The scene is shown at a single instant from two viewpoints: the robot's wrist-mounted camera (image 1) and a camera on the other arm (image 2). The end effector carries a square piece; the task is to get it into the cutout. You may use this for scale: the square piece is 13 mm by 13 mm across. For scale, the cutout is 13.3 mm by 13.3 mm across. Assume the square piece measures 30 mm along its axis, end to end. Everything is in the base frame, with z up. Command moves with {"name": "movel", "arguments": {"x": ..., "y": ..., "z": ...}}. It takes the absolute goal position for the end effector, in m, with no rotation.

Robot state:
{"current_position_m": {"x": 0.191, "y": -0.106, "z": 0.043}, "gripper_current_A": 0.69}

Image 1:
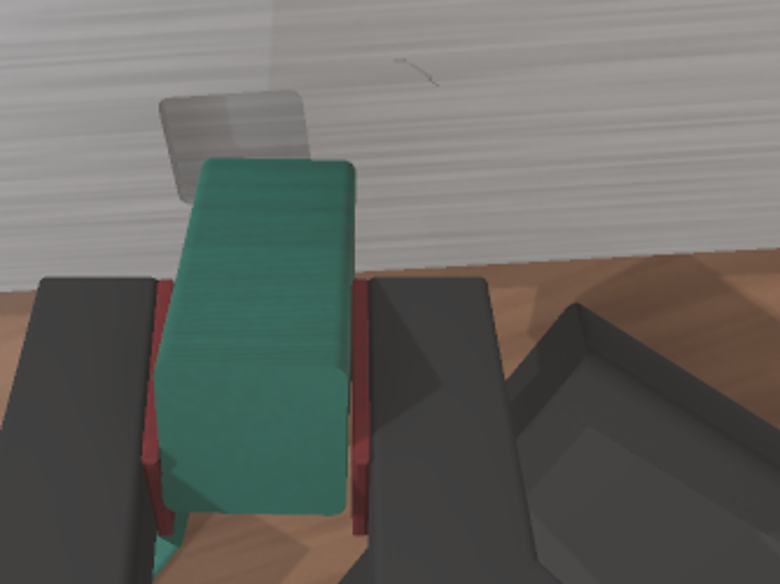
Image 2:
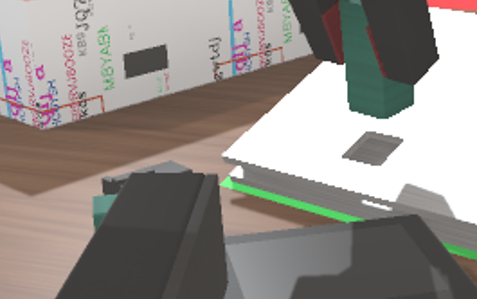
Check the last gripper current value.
0.69 A
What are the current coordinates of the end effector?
{"x": 0.191, "y": -0.106, "z": 0.043}
